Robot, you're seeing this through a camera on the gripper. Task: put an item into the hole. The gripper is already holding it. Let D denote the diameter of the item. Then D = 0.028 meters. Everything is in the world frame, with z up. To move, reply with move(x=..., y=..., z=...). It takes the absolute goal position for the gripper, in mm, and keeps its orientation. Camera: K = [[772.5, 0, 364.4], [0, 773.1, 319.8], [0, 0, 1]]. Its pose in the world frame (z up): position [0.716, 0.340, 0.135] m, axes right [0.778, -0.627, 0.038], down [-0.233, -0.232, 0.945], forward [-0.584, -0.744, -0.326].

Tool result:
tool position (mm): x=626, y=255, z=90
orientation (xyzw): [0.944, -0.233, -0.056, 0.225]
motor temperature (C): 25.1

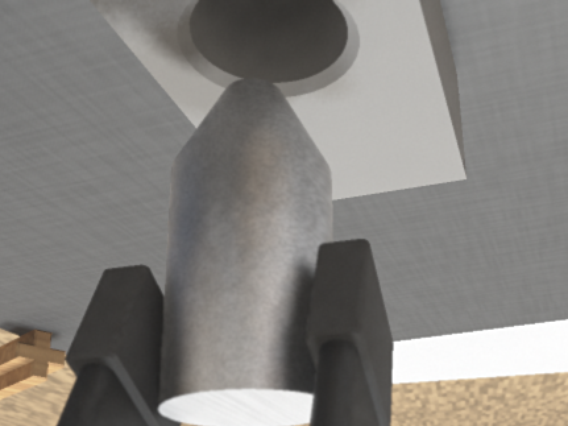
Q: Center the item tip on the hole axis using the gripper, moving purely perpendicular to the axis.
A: move(x=633, y=258, z=90)
